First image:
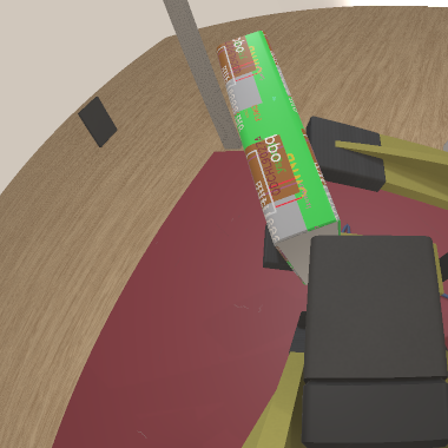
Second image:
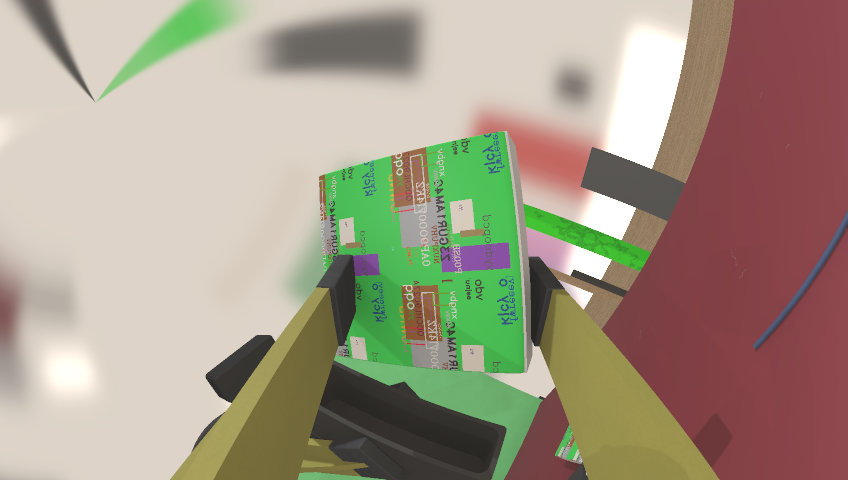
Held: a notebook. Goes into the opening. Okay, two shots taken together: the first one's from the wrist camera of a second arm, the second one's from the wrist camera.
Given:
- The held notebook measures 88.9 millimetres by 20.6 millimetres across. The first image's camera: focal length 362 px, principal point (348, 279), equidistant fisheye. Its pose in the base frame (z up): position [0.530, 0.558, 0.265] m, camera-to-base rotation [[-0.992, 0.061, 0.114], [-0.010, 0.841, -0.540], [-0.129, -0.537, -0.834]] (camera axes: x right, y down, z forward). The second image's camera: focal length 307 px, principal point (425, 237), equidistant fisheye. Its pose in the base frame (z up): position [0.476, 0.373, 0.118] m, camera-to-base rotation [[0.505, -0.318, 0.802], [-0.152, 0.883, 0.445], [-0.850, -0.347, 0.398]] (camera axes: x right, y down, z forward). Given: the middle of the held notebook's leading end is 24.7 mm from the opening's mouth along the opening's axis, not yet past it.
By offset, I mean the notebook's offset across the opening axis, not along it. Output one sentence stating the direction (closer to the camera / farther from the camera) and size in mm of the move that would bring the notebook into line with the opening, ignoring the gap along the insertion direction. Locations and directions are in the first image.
Move it 5.1 mm closer to the camera.
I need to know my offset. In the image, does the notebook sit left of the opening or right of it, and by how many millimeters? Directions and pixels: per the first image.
Left of it, 18.2 mm
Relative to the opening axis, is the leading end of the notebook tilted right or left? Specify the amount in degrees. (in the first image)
21° right
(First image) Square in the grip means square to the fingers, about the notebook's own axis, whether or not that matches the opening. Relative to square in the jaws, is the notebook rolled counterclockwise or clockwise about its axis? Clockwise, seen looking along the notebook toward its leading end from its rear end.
clockwise
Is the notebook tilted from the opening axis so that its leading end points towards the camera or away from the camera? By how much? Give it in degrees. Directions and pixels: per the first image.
19° away
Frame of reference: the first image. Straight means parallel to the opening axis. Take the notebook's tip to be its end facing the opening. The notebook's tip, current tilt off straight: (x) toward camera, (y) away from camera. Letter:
y
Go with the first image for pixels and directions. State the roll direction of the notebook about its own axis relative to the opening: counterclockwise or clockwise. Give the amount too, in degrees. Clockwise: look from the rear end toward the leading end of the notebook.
3° clockwise
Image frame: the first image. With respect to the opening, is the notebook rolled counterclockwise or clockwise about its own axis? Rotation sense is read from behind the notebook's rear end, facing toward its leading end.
clockwise
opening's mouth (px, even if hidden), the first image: (364, 314)
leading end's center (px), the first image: (317, 262)
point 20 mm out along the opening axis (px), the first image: (363, 266)
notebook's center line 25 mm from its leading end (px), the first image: (297, 207)
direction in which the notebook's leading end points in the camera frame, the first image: [0.35, 0.93, -0.13]
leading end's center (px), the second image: (424, 358)
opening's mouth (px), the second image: (394, 416)
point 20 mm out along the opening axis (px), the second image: (395, 391)
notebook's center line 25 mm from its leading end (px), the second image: (419, 302)
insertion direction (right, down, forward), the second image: [-0.08, 0.91, 0.41]
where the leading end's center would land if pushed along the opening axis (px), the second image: (420, 392)
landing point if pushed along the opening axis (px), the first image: (314, 319)
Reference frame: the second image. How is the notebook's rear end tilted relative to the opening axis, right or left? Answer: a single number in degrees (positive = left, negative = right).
10
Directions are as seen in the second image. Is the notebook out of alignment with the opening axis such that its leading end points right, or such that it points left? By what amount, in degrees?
10° right
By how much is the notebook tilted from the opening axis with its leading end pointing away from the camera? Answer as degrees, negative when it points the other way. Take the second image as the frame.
-27
